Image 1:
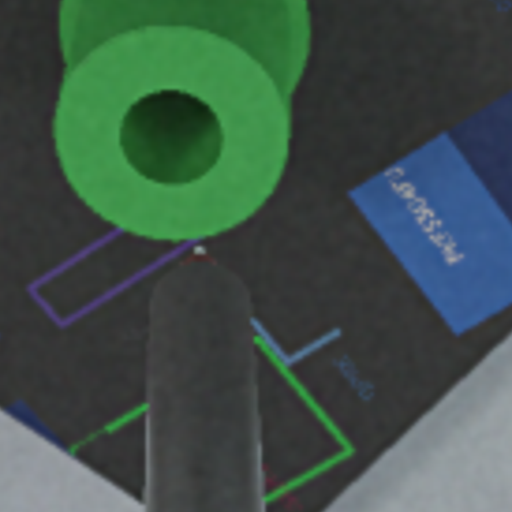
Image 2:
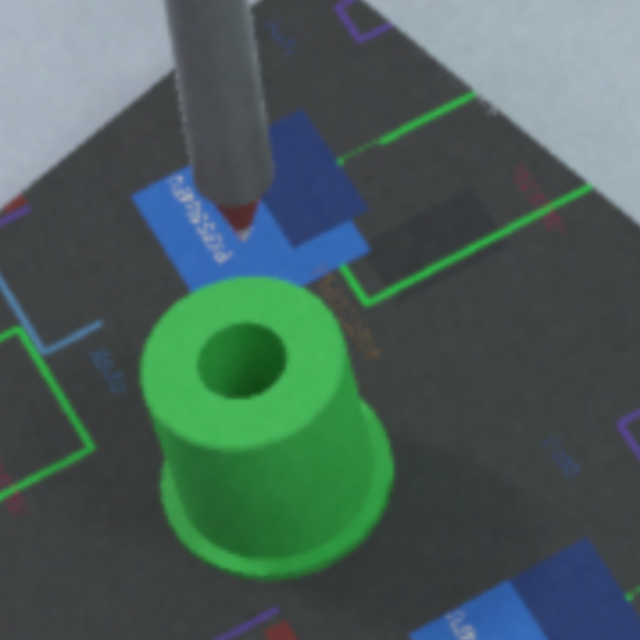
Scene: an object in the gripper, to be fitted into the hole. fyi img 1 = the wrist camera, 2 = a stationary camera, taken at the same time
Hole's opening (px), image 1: [171, 138]
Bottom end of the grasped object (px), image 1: [199, 251]
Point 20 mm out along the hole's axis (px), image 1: [159, 233]
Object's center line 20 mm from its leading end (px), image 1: [201, 352]
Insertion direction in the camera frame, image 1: [0.02, -0.61, 0.79]
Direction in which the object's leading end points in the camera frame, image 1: [-0.04, -0.55, 0.84]
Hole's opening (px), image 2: [242, 360]
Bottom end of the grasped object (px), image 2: [243, 238]
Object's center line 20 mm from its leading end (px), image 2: [226, 128]
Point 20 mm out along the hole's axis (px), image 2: [214, 269]
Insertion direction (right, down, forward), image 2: [0.00, 0.56, 0.83]
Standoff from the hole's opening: 25 mm
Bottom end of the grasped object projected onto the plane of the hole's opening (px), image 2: [277, 354]
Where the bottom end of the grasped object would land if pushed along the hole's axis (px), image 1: [210, 129]
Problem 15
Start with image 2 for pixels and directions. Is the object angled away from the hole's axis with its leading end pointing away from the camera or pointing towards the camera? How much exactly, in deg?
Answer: 3° towards
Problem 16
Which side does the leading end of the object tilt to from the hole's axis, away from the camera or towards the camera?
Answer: Towards
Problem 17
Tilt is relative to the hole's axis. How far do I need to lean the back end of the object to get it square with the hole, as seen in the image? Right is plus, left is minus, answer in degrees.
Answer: -5°
